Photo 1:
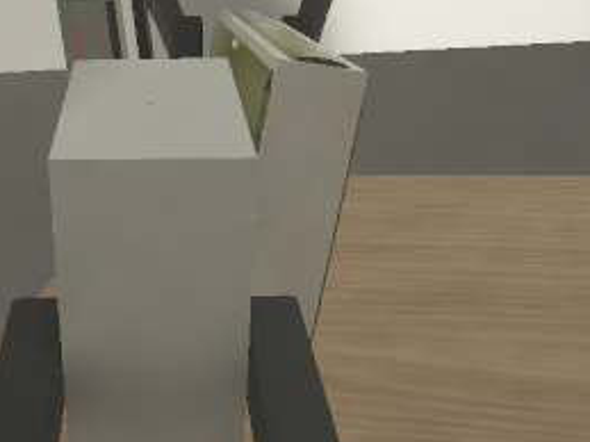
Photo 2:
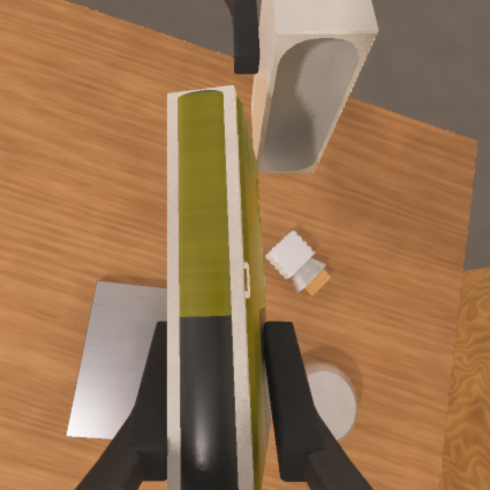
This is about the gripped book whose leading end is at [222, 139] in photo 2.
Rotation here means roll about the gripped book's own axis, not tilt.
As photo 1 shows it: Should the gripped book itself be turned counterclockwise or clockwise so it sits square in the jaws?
Counterclockwise
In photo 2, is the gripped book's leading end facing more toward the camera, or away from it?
Away
